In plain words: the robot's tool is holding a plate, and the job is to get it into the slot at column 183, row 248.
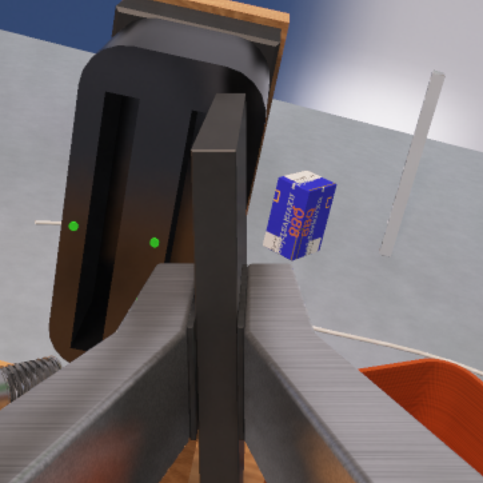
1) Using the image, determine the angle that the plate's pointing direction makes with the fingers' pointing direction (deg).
0
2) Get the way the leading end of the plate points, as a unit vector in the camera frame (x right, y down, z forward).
[0.00, -0.30, 0.95]
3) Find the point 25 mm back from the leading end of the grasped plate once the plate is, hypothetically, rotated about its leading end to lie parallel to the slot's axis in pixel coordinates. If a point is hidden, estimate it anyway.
(224, 299)
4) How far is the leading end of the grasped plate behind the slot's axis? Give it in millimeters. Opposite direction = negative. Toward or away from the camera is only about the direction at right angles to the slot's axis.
-9.1
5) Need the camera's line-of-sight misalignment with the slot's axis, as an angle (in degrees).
25
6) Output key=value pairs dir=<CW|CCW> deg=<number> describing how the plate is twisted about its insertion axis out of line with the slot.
dir=CCW deg=12
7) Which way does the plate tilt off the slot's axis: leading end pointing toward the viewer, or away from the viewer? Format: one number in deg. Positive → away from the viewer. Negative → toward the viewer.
7
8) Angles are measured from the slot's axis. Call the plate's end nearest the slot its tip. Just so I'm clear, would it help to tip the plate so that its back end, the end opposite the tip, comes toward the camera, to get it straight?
No
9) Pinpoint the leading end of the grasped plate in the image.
(232, 243)
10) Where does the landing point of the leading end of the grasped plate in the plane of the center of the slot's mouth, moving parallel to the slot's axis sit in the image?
(236, 221)
